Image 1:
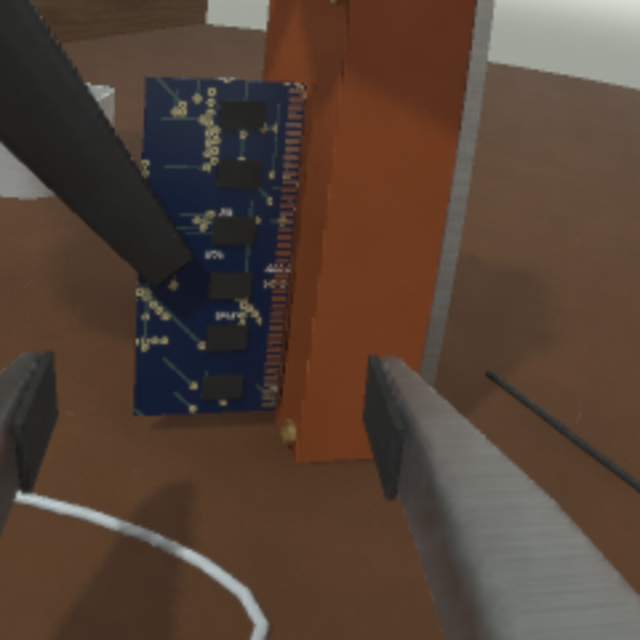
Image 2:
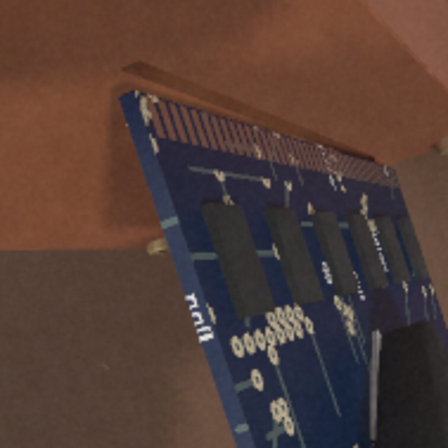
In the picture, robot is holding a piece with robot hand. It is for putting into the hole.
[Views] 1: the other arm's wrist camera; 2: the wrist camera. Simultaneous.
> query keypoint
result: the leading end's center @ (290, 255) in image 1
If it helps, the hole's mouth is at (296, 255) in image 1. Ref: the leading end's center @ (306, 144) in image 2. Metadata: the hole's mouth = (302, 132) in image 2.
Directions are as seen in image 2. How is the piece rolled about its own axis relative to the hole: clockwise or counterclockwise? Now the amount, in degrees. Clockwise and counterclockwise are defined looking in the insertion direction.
Counterclockwise, 1°
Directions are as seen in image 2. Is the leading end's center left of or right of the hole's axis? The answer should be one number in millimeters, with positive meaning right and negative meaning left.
0
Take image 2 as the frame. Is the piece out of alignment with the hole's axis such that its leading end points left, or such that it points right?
Left
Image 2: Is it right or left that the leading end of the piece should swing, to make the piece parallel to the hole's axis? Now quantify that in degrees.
Right, 2°
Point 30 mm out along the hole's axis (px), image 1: (177, 254)
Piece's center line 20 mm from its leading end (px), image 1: (211, 255)
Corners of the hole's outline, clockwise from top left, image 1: (312, 89), (315, 90), (281, 403), (279, 399)
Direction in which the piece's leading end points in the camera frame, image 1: [0.98, -0.02, 0.21]
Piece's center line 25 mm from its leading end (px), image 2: (367, 328)
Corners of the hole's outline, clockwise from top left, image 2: (129, 73), (150, 64), (384, 160), (373, 164)
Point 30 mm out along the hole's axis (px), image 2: (370, 354)
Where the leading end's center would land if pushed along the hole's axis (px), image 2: (302, 132)
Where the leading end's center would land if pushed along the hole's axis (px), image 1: (296, 255)
